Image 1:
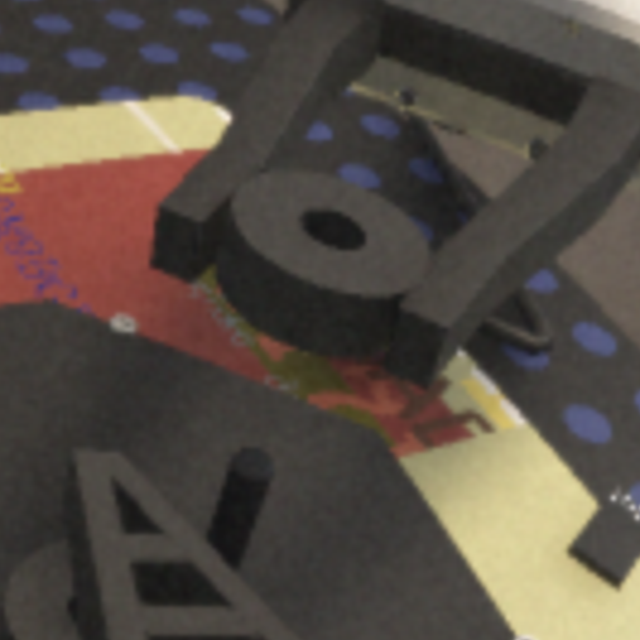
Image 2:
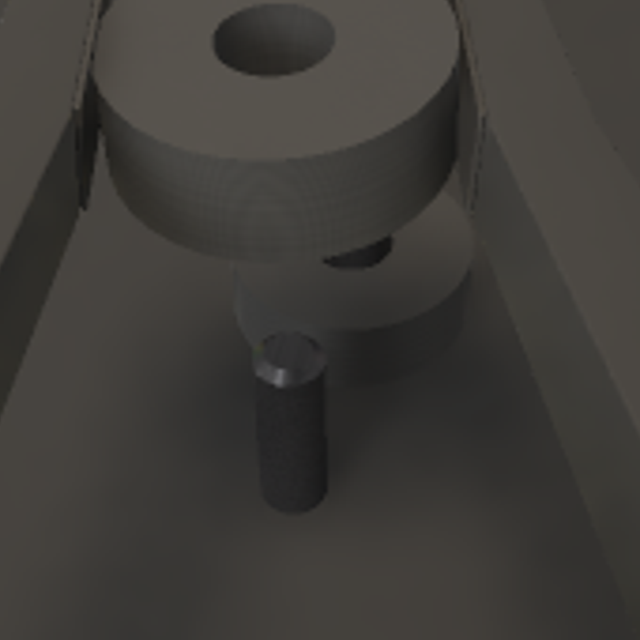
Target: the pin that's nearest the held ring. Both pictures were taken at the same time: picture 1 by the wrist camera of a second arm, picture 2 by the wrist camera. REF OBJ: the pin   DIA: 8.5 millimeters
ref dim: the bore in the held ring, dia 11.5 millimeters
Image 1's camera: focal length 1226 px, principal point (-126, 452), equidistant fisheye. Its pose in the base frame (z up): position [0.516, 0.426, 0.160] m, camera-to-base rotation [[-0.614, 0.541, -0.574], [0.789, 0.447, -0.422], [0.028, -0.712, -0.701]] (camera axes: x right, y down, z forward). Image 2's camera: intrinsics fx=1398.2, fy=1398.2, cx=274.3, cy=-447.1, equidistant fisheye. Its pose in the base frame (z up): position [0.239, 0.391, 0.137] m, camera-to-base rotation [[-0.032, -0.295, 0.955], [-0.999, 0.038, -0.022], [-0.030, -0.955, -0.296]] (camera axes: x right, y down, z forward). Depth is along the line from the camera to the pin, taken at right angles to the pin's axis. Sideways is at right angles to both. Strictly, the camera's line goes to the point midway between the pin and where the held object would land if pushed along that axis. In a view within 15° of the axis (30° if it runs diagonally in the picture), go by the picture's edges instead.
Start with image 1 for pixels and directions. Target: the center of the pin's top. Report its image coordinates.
(255, 458)

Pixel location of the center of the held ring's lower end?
(311, 291)

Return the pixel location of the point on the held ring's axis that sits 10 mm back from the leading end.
(328, 244)

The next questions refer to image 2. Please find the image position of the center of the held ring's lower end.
(282, 142)

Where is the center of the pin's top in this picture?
(288, 351)

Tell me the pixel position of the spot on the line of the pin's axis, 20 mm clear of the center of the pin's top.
(283, 234)

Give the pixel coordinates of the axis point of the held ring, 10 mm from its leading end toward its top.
(275, 64)

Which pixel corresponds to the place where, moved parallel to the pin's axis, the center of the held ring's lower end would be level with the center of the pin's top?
(290, 372)

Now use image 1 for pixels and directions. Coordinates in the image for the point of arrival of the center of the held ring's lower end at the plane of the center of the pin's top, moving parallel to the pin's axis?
(261, 448)

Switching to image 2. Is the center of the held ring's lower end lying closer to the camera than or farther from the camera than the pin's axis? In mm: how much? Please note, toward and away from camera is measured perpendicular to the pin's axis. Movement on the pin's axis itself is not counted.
Closer, 3.3 mm
